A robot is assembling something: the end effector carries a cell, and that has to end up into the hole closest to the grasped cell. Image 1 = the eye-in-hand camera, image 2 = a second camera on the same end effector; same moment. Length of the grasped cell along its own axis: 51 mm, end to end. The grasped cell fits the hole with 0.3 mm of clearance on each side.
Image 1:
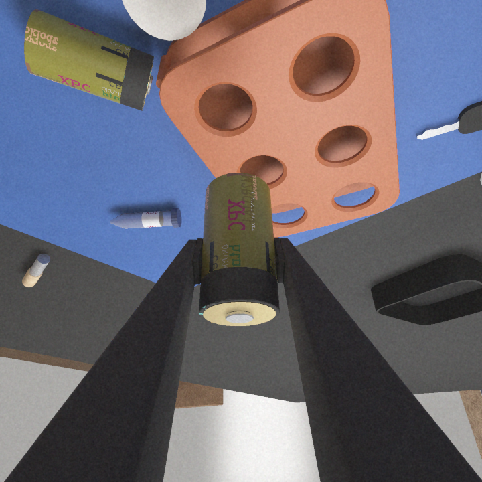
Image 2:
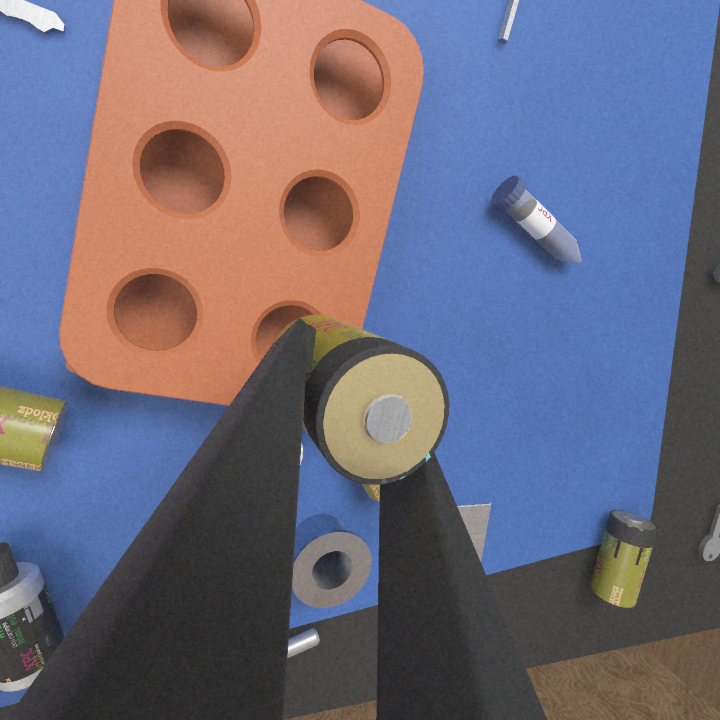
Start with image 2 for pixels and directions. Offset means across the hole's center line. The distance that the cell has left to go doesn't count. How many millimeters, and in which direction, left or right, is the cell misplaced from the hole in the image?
4 mm, left
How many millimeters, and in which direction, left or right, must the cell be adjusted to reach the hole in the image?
4 mm, right
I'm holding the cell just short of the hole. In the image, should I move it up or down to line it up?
down
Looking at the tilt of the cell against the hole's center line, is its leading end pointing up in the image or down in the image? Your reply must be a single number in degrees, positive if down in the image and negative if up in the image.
0.1
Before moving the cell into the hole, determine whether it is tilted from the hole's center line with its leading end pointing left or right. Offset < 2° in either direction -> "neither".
neither
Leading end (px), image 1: (237, 194)
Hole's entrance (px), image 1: (225, 111)
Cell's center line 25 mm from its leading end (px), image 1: (238, 248)
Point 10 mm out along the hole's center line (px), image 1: (225, 125)
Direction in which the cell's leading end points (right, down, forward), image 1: [-0.01, -0.85, 0.52]
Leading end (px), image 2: (315, 361)
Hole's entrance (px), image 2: (291, 340)
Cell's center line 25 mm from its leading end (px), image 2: (343, 383)
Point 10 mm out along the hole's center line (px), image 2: (297, 345)
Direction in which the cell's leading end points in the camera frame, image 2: [-0.34, -0.20, 0.92]
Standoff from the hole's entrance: 53 mm
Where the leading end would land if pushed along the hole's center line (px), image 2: (279, 333)
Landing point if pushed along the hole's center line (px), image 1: (236, 110)
